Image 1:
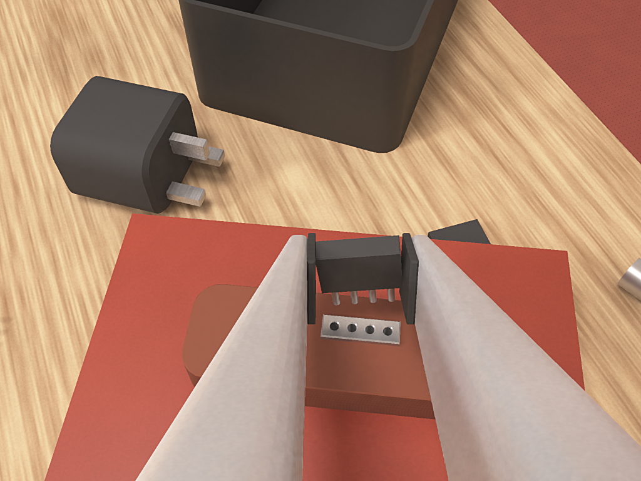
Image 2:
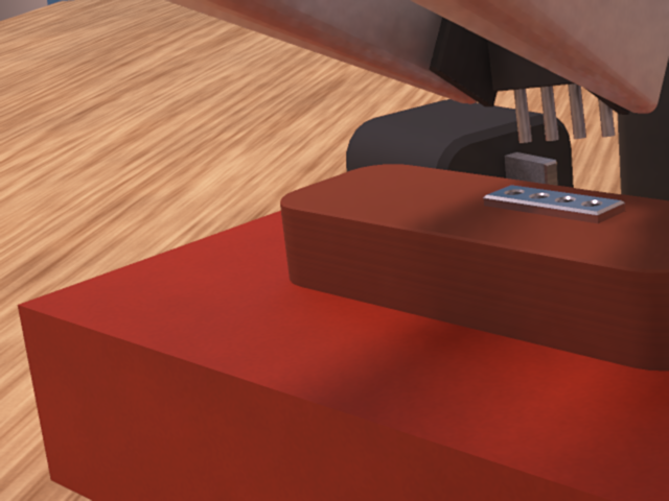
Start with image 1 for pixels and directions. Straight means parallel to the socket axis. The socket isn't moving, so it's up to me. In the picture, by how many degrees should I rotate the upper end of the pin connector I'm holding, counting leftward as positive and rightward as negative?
-8°

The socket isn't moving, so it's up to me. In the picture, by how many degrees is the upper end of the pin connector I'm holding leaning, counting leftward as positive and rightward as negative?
8°

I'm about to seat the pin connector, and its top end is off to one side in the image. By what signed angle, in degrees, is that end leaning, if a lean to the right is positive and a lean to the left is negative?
-8°

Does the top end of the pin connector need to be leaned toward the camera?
Yes

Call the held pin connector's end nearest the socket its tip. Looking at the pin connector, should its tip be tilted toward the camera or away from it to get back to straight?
away

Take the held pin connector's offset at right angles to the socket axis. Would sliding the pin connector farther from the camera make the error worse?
Yes

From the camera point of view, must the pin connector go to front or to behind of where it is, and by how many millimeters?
To front, 4 mm

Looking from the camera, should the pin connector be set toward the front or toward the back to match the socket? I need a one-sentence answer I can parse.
It should be set toward the front.

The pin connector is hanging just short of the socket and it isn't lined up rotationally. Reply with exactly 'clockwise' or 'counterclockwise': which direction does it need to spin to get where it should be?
clockwise

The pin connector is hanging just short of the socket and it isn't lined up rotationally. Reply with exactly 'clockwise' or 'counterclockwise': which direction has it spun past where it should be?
counterclockwise
